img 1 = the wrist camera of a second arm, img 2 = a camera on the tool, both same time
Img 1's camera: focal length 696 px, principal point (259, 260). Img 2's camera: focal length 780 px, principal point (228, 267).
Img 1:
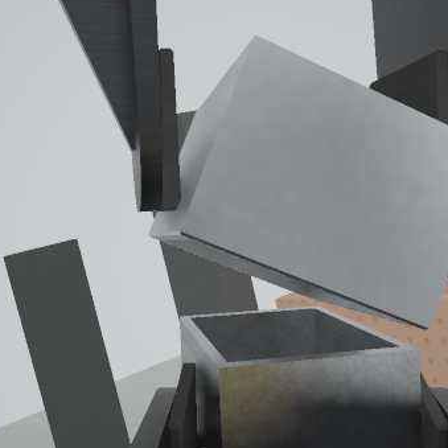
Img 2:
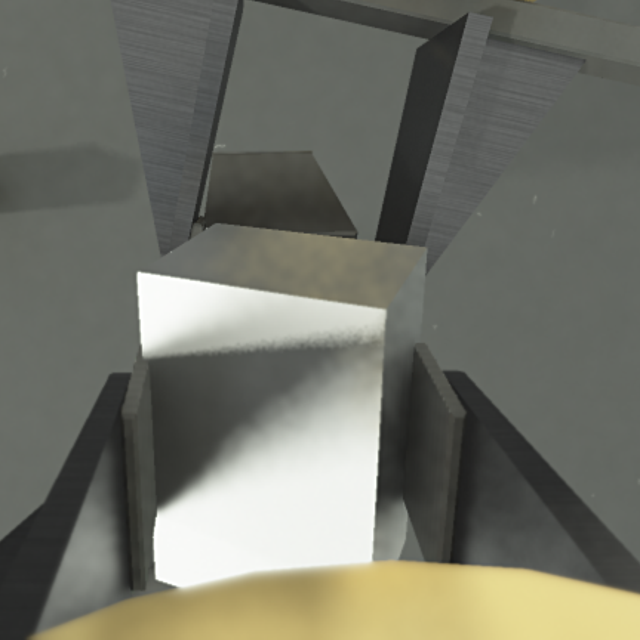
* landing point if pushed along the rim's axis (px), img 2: (307, 357)
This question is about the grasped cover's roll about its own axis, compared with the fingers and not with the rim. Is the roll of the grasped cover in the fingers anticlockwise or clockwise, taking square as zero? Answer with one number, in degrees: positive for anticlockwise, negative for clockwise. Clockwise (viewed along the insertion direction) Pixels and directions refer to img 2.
+1
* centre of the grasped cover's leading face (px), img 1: (260, 274)
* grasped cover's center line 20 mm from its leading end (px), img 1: (312, 137)
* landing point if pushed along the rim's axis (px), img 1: (263, 338)
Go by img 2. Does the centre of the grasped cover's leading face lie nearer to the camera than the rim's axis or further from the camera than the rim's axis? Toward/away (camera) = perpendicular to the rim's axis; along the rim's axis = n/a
nearer
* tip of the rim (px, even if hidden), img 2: (284, 385)
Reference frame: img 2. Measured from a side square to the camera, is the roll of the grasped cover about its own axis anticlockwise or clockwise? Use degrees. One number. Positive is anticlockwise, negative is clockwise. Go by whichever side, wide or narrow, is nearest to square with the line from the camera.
+30
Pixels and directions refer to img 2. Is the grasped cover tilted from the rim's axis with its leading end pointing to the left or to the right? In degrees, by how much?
right, 24°
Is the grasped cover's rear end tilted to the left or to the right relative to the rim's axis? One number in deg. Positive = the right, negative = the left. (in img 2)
-24
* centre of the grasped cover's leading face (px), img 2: (313, 382)
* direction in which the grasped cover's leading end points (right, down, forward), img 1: [-0.35, 0.93, -0.05]
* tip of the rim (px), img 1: (279, 330)
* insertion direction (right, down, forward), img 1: [0.04, 1.00, 0.08]
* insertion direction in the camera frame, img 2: [0.00, -0.31, 0.95]
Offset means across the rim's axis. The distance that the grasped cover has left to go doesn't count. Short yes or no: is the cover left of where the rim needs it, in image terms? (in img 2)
No
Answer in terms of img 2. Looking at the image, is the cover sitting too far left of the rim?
No
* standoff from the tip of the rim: 8.7 mm
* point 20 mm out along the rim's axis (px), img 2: (294, 454)
